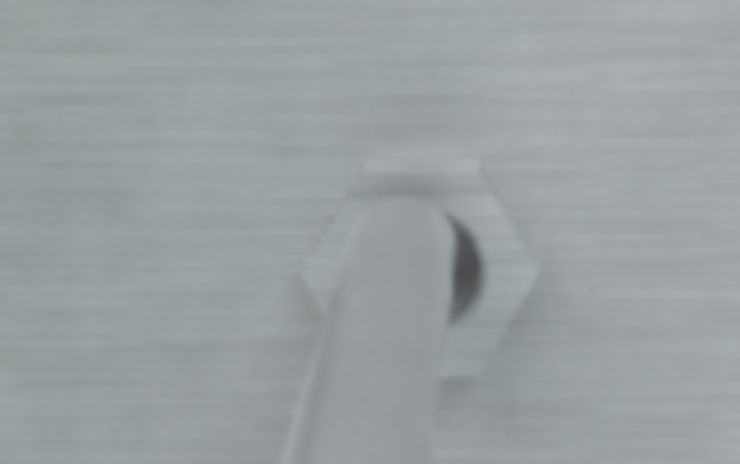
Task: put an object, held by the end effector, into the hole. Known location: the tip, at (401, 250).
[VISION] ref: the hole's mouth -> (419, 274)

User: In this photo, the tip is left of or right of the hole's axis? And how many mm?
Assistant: Left, 2.7 mm
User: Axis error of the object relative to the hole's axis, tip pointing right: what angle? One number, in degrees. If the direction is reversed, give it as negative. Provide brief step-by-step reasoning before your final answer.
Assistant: Tip at (401, 250)
50 mm back along its center line: (358, 459)
If it were straight, that would be at (340, 459)
The difference has a component of 17.3 px right
At about 11.66 px/mm, that's 17.3 / 11.66 = 1.5 mm
Its rear end leans asin(1.5 / 50) = 2° that way, so its tip points left
Answer: -2
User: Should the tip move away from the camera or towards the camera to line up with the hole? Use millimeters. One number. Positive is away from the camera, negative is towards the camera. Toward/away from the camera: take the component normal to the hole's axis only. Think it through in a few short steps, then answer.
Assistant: Tip at (401, 250), hole at (419, 274)
Gap along the axis ≈ 6.7 mm
Pushed straight in, it lands at (407, 230)
Its miss has a component of 39.7 px towards the camera
Scale that way ≈ 8.55 px/mm
Offset = 39.7 / 8.55 = 4.6 mm
Answer: +4.6
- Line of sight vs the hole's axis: 21°
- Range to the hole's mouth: 22.8 cm
